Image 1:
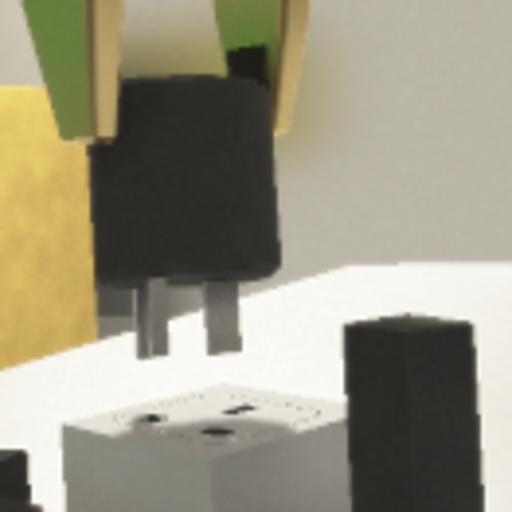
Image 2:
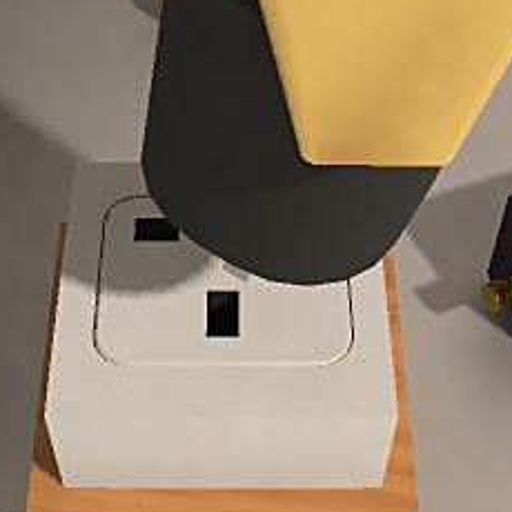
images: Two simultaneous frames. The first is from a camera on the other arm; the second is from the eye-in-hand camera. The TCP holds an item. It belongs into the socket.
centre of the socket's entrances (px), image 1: x=215, y=416
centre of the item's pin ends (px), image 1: x=192, y=356
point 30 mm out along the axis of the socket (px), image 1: x=208, y=284
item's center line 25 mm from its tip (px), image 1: x=186, y=249
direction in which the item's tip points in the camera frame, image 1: [0.06, 0.98, -0.19]
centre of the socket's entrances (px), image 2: x=223, y=275
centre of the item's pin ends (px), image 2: x=272, y=223
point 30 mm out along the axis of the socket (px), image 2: x=221, y=139
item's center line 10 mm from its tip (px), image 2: x=284, y=185
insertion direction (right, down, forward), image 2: [0.00, 0.61, 0.79]
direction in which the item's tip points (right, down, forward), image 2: [-0.15, 0.50, 0.86]
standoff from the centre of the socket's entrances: 12.9 mm
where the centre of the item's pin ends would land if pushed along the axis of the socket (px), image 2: x=270, y=277
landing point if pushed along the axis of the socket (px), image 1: x=195, y=411

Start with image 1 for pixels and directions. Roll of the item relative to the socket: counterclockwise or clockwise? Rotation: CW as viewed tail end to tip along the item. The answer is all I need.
clockwise

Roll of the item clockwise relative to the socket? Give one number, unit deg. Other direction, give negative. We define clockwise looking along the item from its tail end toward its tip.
+30

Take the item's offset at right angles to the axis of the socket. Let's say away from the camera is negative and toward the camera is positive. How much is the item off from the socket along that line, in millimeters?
-5.9 mm

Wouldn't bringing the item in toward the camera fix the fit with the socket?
Yes

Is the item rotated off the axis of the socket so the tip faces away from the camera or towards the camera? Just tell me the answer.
towards

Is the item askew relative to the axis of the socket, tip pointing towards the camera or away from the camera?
towards

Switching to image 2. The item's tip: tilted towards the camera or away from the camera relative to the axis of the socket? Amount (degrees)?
7° away

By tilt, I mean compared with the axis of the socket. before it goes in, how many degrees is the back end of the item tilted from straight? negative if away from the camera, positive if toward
+7°
